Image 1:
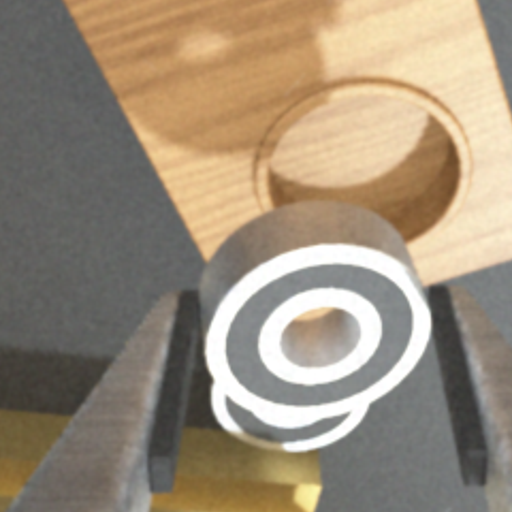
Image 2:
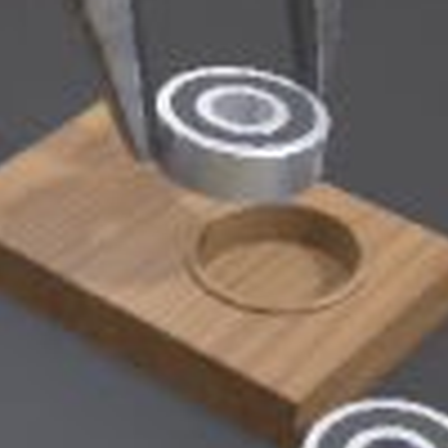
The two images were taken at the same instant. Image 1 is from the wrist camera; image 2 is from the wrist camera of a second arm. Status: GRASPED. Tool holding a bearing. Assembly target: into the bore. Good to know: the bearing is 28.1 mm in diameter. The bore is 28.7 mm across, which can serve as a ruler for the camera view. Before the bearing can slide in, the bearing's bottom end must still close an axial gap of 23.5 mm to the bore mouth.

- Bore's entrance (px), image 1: (364, 179)
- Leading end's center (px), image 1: (307, 288)
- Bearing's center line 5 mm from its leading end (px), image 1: (314, 314)
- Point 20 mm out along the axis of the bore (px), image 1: (379, 266)
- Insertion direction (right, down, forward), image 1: [-0.06, -0.53, 0.84]
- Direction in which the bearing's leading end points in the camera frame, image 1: [-0.19, -0.53, 0.83]
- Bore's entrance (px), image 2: (278, 250)
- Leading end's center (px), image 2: (235, 157)
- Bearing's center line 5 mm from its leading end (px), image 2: (239, 131)
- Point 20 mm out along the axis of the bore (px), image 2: (282, 156)
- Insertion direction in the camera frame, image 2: [0.02, 0.78, 0.63]
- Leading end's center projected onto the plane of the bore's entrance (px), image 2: (233, 269)
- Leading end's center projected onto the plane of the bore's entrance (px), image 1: (298, 183)

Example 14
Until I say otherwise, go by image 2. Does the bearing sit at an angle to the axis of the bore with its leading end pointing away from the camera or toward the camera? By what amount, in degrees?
Toward, 4.1°

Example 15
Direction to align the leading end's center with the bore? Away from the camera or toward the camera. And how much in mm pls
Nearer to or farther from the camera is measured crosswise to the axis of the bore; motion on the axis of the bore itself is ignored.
Away, 5.8 mm

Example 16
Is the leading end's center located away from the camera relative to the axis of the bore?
No

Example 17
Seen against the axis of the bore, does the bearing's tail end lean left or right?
Right

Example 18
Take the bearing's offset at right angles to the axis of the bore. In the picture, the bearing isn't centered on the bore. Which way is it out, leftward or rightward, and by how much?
Leftward, 7.8 mm

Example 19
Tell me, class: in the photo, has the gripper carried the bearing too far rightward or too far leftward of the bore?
It has carried it too far leftward.
